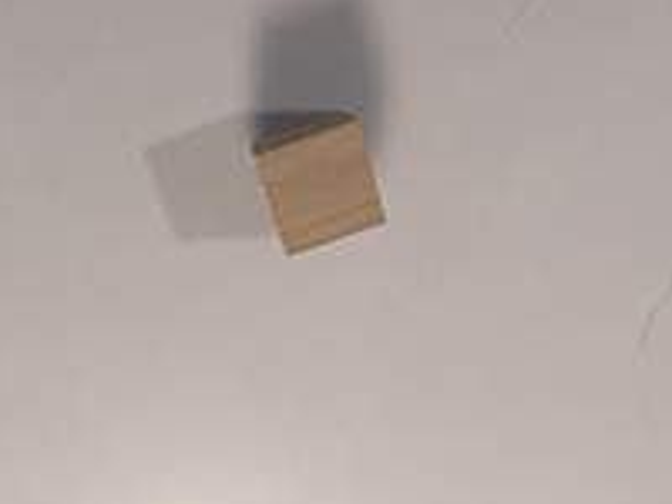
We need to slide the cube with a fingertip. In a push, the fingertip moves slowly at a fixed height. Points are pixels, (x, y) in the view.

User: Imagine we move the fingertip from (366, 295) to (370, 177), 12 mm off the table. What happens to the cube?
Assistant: It slides, and turns counterclockwise by about 30° (seen from above).
